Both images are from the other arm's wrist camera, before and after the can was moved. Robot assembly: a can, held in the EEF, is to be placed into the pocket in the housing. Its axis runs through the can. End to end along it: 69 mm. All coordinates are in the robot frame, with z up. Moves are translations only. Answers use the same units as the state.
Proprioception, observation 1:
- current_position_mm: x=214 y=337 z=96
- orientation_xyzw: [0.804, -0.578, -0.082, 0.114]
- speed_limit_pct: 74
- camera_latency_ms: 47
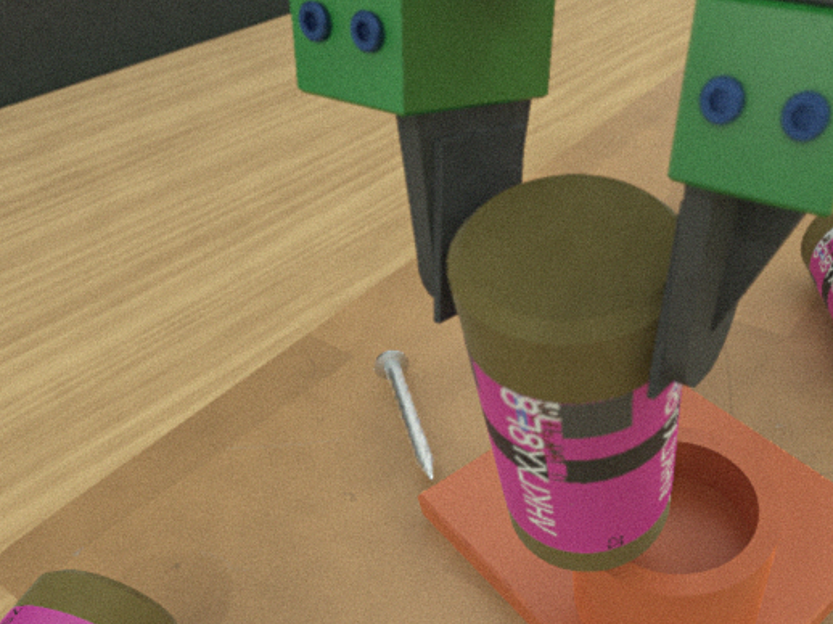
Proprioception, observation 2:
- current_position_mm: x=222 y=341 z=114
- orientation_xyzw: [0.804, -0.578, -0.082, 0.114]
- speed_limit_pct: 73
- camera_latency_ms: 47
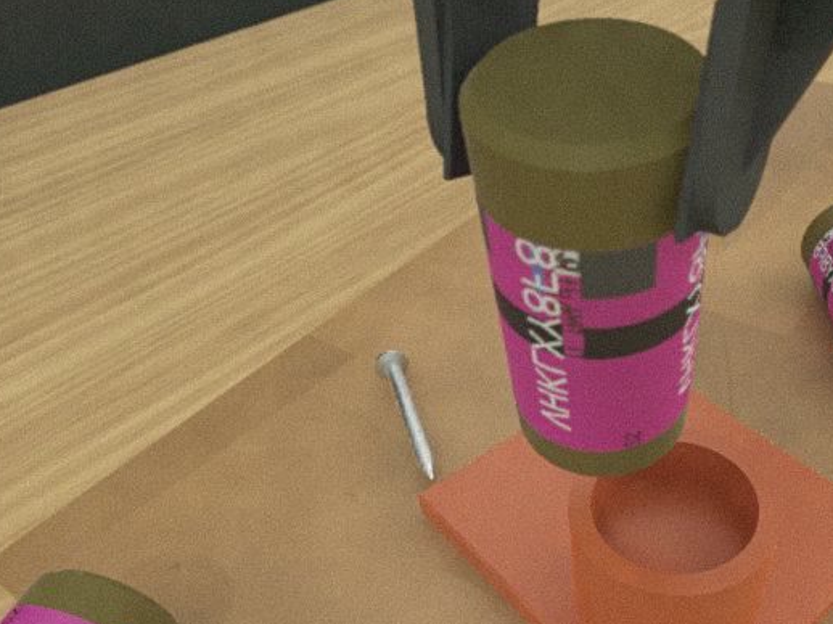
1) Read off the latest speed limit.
73%
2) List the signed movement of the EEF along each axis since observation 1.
x=8 y=4 z=18
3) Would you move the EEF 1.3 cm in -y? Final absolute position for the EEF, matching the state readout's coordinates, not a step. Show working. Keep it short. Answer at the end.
Now at x=222 y=341 z=114
Move by x=0 y=-13 z=0
x: 222 + 0 = 222
y: 341 - 13 = 328
z: 114 + 0 = 114
Answer: x=222 y=328 z=114
